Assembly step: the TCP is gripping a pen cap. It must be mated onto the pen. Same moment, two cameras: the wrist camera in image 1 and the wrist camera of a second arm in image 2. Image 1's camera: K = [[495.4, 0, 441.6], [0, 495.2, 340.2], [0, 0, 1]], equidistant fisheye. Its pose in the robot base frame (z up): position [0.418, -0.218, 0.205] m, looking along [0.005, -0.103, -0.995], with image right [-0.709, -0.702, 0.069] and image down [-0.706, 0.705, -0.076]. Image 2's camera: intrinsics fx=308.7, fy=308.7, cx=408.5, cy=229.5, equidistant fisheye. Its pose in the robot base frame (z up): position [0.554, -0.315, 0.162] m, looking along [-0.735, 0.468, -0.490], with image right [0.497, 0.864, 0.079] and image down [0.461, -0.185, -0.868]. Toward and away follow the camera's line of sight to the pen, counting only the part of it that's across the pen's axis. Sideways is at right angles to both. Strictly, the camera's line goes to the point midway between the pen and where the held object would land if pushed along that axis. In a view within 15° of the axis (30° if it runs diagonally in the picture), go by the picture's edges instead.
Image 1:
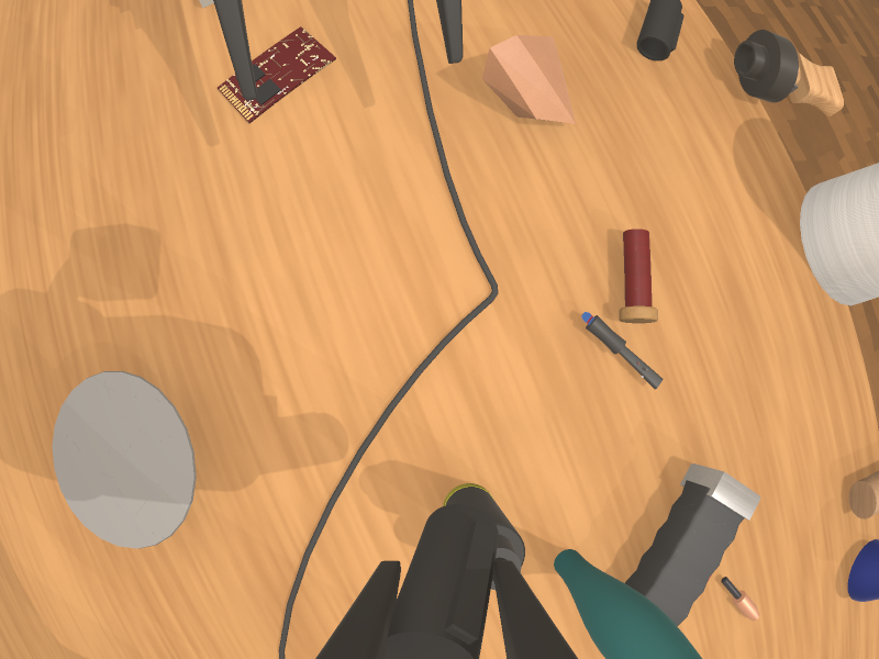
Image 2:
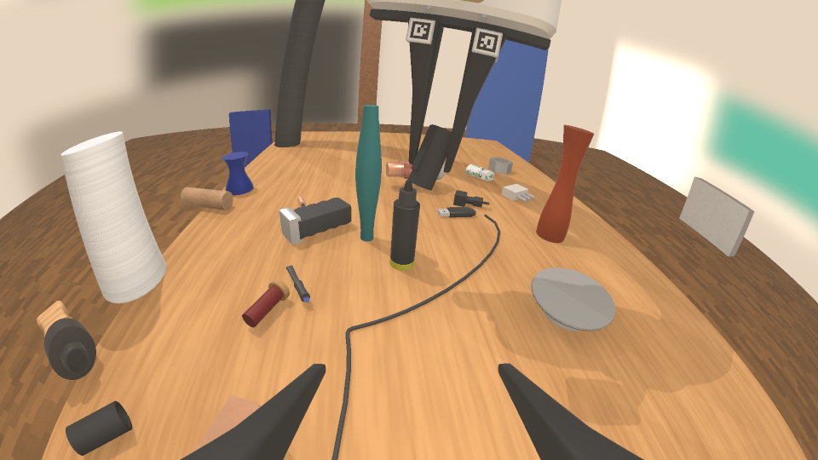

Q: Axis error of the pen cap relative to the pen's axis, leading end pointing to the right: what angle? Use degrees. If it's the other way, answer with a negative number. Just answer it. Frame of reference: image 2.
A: -18
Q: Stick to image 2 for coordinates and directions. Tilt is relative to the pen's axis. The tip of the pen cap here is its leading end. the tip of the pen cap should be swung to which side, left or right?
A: right
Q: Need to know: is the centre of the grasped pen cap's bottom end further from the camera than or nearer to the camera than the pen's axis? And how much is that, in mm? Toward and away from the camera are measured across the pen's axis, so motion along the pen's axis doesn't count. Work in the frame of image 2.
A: Nearer, 17 mm
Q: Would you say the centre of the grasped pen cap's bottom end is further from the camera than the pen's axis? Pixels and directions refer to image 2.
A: No
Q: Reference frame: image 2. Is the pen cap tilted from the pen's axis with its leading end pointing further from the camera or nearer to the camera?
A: Nearer
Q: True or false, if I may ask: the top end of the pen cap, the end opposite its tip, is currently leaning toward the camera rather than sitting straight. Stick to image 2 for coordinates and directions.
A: False
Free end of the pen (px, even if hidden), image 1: [503, 579]
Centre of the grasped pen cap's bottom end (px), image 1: [461, 533]
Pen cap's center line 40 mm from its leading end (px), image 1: [429, 651]
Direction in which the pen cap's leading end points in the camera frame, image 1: [0.18, -0.25, 0.95]
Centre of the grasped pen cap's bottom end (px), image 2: [419, 185]
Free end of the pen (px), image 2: [408, 180]
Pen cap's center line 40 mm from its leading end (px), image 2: [441, 134]
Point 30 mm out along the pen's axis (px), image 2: [412, 143]
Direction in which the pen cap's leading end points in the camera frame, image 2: [-0.39, 0.89, 0.23]
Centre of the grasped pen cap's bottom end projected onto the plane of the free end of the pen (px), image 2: [419, 190]
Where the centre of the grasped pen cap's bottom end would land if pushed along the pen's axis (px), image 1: [460, 529]
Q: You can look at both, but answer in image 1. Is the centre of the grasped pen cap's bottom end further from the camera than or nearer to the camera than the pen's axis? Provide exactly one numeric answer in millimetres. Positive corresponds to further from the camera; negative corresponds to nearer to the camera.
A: -19
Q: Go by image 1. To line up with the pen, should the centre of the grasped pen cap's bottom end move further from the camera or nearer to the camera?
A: Further
